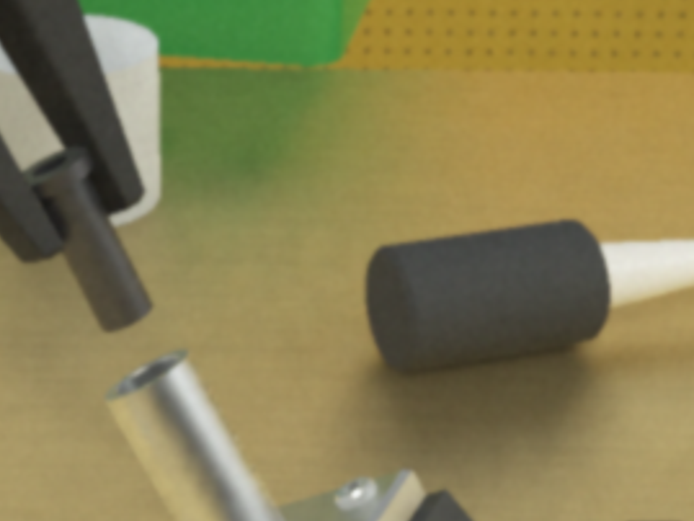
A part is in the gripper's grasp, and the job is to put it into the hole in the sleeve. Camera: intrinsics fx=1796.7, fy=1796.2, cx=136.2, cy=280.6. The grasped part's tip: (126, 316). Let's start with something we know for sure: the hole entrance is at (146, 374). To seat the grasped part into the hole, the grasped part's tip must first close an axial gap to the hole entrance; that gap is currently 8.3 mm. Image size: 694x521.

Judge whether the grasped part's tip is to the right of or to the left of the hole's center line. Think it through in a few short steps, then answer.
Tip at (126, 316), hole at (146, 374)
Gap along the axis ≈ 8.3 mm
Pushed straight in, it lands at (159, 374)
Its miss has a component of 12.2 px to the right
Scale that way ≈ 8.06 px/mm
Offset = 12.2 / 8.06 = 1.5 mm
=> Right

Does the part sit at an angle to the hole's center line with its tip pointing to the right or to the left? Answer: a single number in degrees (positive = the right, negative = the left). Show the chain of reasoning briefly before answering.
Tip at (126, 316)
20 mm back along its center line: (54, 175)
If it were straight, that would be at (45, 174)
The difference has a component of 7.0 px to the right
At about 8.36 px/mm, that's 7.0 / 8.36 = 0.8 mm
Its tail end leans asin(0.8 / 20) = 2° that way, so its tip points to the left
=> -2

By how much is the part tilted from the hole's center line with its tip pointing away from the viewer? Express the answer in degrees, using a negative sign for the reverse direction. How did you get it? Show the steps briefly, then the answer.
If it were straight, the part would be seen about 79° from end-on
It's seen about 70° from end-on
Its tail end leans 79 - 70 = 9° toward the viewer, so its tip points away from the viewer
=> 9

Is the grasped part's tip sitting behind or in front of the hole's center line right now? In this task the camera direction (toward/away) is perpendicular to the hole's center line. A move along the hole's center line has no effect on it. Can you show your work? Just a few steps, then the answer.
Tip at (126, 316), hole at (146, 374)
Gap along the axis ≈ 8.3 mm
Pushed straight in, it lands at (159, 374)
Its miss has a component of 6.2 px toward the viewer
Scale that way ≈ 1.76 px/mm
Offset = 6.2 / 1.76 = 3.5 mm
=> In front

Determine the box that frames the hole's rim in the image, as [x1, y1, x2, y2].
[115, 356, 177, 393]

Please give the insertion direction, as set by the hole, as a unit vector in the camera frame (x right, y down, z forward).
[0.49, 0.86, 0.17]

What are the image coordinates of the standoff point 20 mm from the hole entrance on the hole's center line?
(67, 237)
